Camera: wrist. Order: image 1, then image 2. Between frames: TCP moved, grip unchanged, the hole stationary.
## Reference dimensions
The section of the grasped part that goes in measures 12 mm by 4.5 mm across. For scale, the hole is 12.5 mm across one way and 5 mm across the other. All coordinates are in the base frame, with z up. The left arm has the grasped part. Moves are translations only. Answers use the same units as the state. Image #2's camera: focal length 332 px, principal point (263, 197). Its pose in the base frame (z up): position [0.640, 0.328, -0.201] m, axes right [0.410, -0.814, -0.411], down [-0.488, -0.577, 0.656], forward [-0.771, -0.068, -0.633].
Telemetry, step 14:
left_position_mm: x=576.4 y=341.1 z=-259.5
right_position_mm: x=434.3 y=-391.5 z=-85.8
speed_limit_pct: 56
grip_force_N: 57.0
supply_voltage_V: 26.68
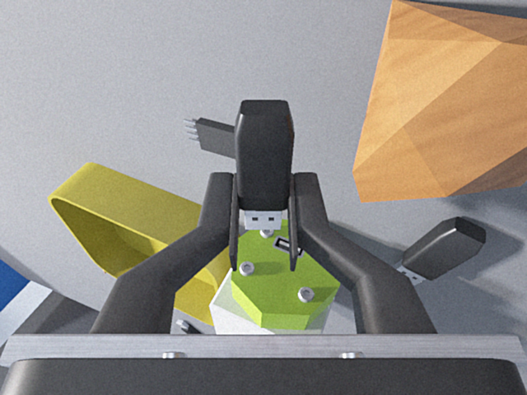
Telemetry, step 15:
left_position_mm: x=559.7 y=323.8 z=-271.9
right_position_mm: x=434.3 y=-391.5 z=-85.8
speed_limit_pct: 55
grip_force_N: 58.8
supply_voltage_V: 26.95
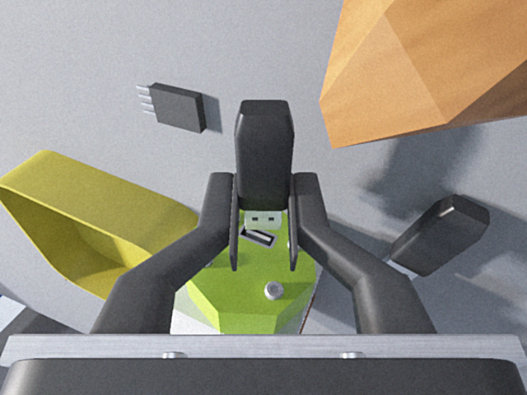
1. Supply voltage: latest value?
26.95 V
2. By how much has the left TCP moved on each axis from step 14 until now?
x=-16.7 y=-17.3 z=-12.4
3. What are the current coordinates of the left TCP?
x=559.7 y=323.8 z=-271.9
